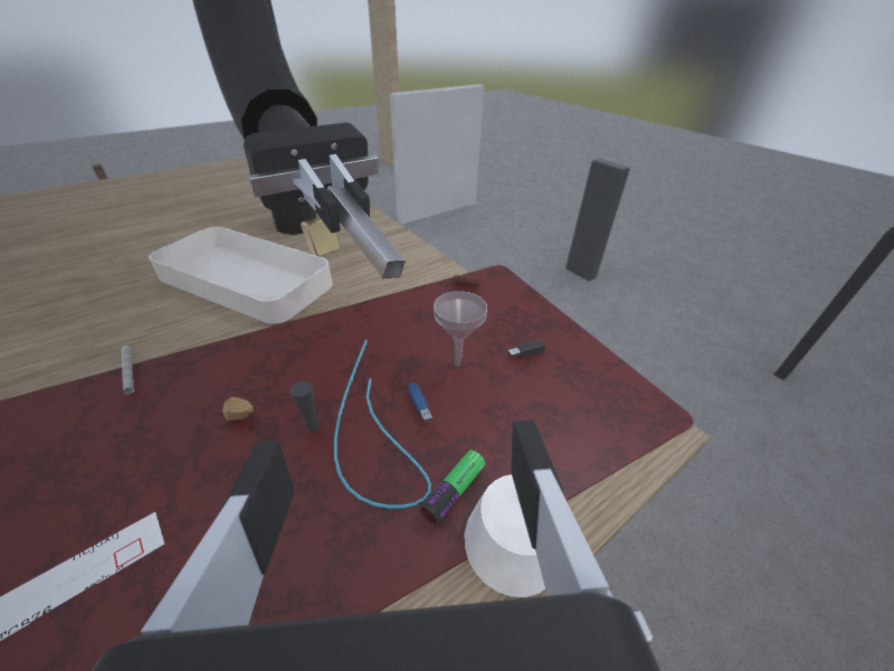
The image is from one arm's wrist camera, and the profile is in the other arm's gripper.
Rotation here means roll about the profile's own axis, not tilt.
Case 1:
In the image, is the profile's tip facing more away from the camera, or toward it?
Toward

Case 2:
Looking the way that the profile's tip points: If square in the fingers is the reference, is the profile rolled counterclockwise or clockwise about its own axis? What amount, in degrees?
Counterclockwise, 16°
